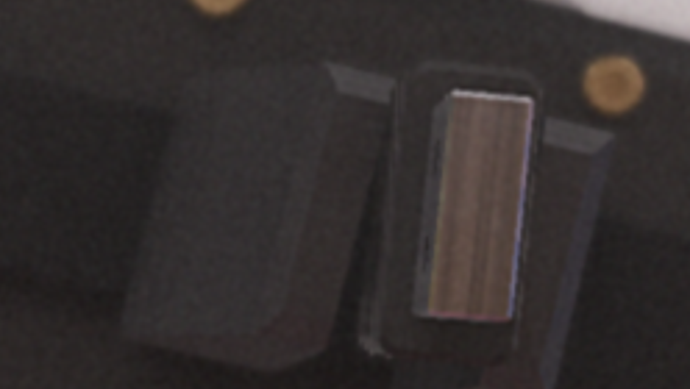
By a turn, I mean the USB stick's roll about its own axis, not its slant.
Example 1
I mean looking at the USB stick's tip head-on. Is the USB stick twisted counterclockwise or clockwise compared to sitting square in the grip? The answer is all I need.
Counterclockwise
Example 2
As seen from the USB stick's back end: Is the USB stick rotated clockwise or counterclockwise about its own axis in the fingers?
Clockwise
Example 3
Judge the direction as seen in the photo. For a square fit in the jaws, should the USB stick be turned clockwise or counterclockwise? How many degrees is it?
Clockwise, 8.4 deg
